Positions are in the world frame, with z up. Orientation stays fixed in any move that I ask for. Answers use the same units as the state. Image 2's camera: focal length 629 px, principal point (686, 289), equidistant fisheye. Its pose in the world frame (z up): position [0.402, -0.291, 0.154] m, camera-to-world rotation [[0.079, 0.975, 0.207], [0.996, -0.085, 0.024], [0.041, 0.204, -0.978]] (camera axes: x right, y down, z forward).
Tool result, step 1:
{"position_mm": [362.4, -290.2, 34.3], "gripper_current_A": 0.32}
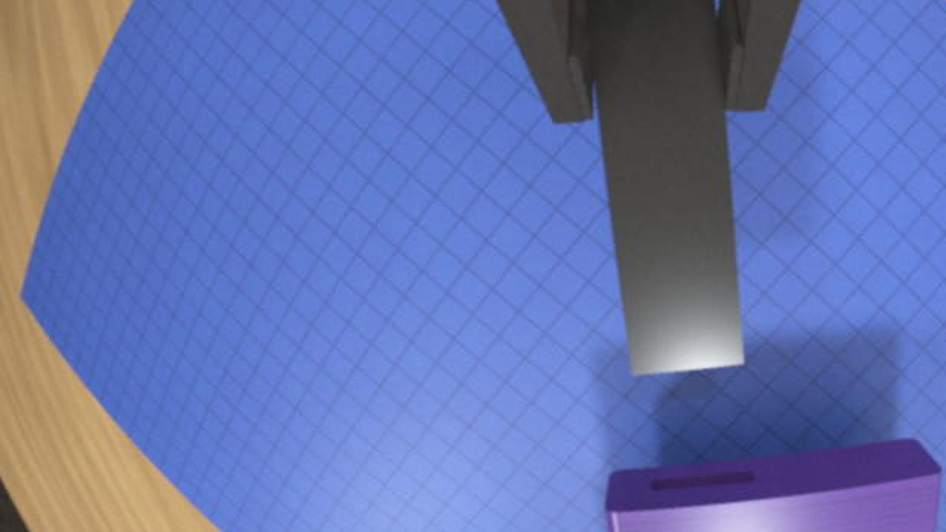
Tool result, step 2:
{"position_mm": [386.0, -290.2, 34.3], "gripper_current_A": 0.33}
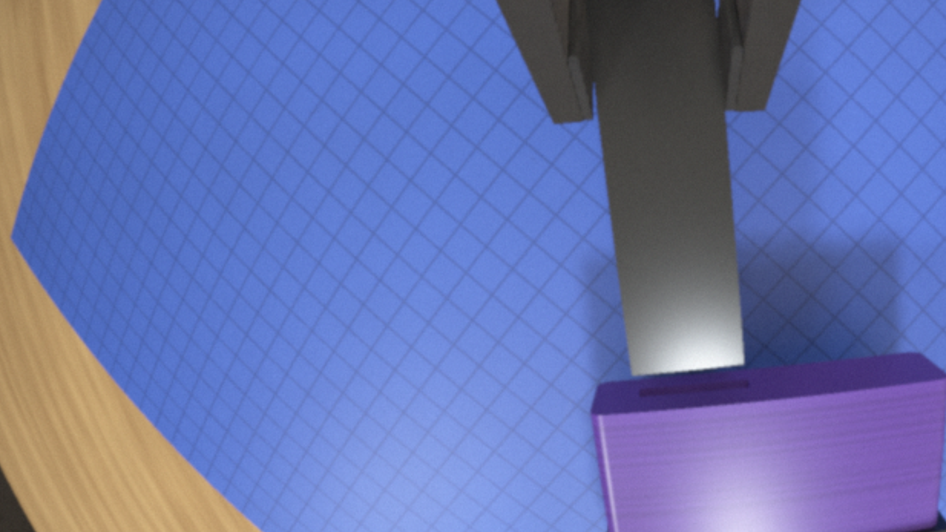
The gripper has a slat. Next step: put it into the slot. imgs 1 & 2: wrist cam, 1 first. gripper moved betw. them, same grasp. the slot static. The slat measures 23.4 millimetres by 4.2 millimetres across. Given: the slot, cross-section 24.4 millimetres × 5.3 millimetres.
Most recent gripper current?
0.33 A
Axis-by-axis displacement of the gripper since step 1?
[23.6, 0.0, 0.0]
